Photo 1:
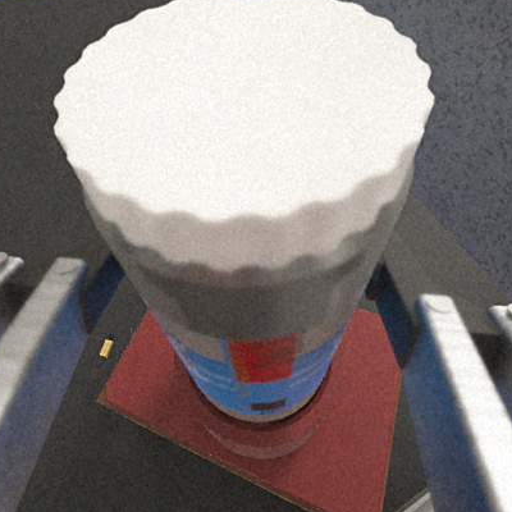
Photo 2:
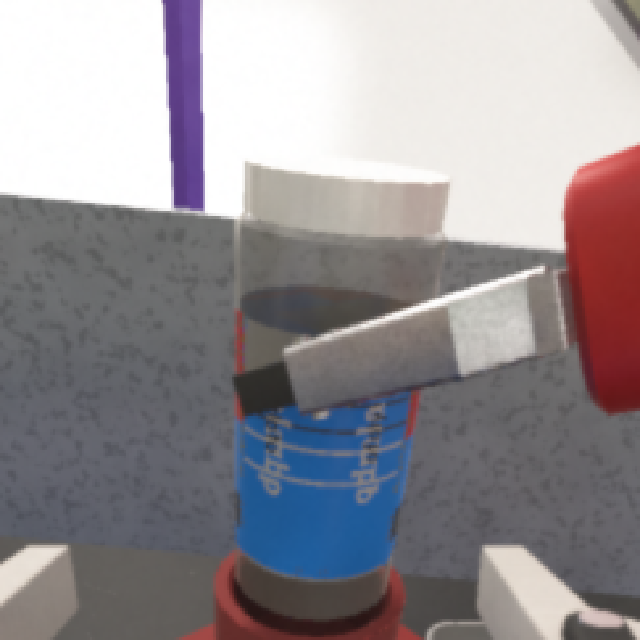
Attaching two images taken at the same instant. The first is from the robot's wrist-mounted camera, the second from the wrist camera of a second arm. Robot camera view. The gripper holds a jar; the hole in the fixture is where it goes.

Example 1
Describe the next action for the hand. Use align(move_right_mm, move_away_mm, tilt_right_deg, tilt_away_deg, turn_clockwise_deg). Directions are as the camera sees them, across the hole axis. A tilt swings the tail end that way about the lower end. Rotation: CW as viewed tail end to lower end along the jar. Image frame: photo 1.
align(0.1, 0.3, 0, 0, 0)
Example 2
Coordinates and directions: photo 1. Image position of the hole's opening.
(257, 347)
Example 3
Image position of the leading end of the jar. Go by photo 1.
(257, 345)
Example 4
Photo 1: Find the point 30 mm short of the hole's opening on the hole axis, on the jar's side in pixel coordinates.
(255, 322)
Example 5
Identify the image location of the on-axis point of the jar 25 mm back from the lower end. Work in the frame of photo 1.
(255, 324)
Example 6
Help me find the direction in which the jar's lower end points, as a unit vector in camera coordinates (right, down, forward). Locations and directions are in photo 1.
[0.08, 0.61, 0.79]
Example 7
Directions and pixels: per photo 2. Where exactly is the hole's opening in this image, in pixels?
(310, 582)
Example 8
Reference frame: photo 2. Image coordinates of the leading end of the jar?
(311, 575)
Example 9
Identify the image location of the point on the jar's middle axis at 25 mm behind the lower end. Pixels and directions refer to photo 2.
(316, 520)
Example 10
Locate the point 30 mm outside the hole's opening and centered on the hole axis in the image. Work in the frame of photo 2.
(316, 517)
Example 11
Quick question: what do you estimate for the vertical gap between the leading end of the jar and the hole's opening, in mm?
4
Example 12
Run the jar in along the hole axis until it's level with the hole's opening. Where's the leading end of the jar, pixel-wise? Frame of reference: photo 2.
(311, 582)
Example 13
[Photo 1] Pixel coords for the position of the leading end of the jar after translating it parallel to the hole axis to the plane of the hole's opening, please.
(257, 347)
